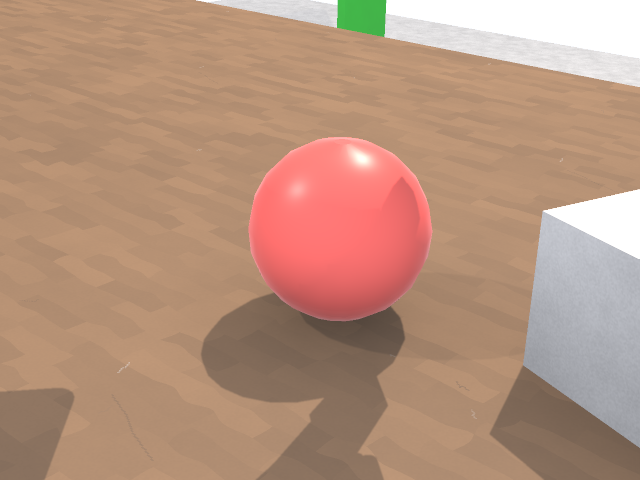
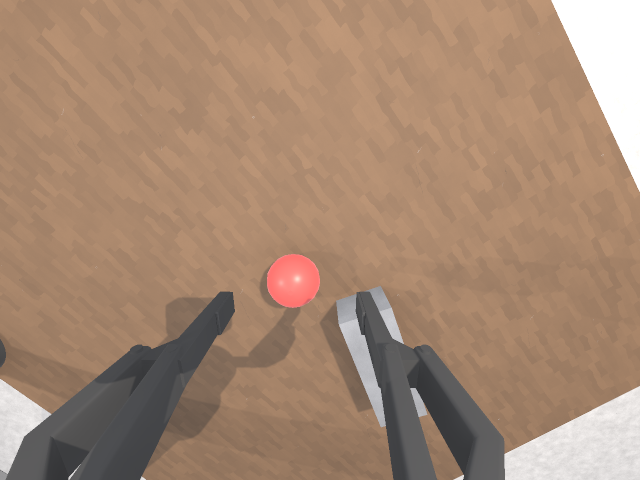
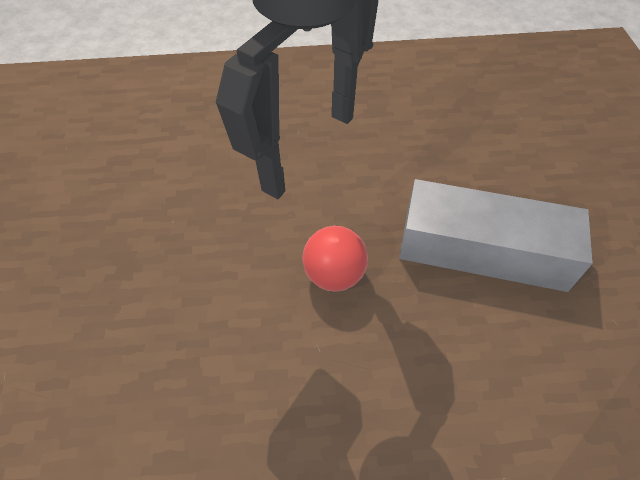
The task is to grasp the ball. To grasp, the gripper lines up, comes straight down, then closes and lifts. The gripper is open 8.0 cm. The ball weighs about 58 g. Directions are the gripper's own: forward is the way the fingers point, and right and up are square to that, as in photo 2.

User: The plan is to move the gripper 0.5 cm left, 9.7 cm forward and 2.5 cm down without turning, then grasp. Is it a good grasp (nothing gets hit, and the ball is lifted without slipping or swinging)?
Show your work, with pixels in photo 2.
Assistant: Open fingertips: (262, 275) and (338, 275)
Their height above the table: 3.3 cm
Way in: clear.
The fingers overlap it by 2.4 cm from their tips.
Width at the pads: 5.5 cm
Once gripped, the pads press on it about 15° from head-on.
Weight: about 58 g
Center of mass: (293, 280), 0.8 cm horizontally from the middle of where it's gripped
The pads can hold that.
Answer: Yes.

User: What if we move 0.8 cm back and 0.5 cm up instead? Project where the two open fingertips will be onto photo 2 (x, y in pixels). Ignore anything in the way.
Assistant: (228, 301) and (358, 301)

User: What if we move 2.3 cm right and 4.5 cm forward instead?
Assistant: (279, 273) and (376, 273)

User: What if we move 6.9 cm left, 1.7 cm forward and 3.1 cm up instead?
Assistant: (138, 248) and (254, 248)

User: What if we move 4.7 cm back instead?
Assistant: (201, 352) and (369, 352)
